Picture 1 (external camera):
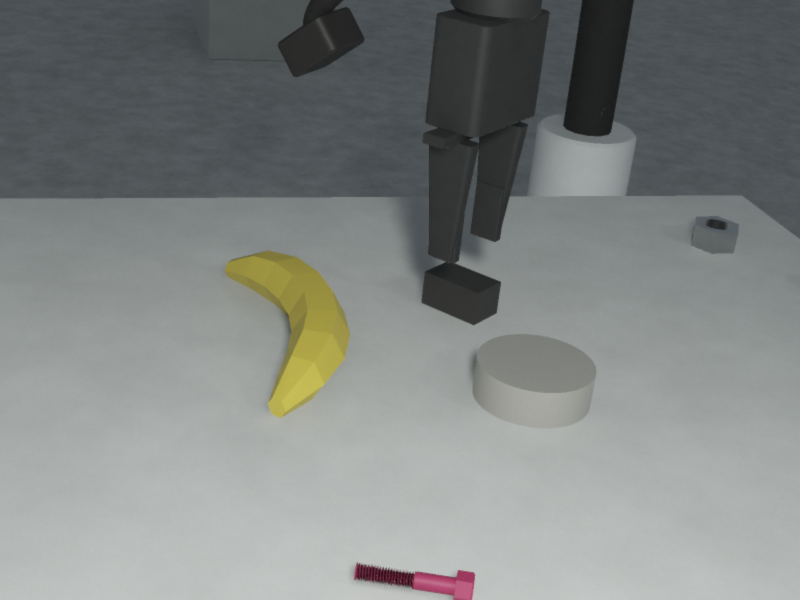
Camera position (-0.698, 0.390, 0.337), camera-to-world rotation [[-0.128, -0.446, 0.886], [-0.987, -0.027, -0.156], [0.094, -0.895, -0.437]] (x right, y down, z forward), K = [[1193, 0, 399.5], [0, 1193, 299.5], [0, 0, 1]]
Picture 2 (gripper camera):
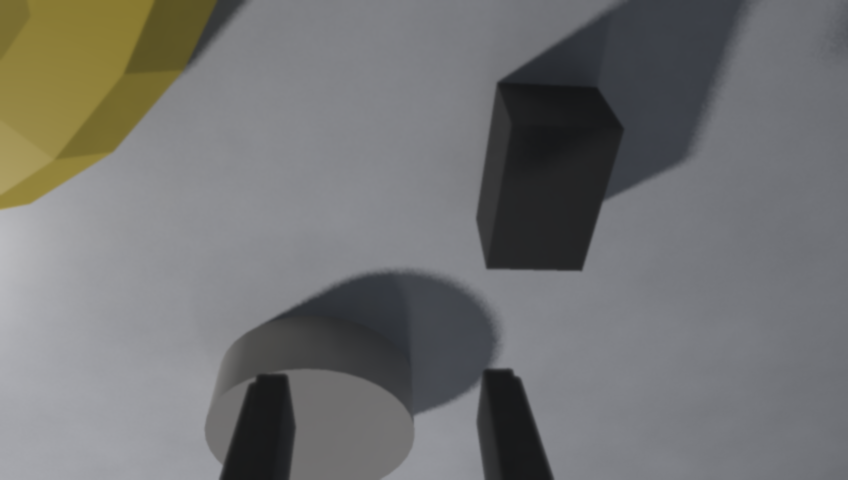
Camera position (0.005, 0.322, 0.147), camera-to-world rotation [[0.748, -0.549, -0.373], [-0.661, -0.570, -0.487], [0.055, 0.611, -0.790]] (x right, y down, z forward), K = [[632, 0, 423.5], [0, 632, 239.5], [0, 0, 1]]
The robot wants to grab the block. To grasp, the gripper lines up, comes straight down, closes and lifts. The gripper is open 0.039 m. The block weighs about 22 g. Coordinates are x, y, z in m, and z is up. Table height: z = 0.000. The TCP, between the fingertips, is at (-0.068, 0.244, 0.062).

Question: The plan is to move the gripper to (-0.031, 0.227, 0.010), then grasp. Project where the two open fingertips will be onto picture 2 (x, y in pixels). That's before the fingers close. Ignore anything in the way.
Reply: (458, 205) and (603, 204)

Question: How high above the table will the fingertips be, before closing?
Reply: 0.010 m

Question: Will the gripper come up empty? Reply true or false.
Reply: false
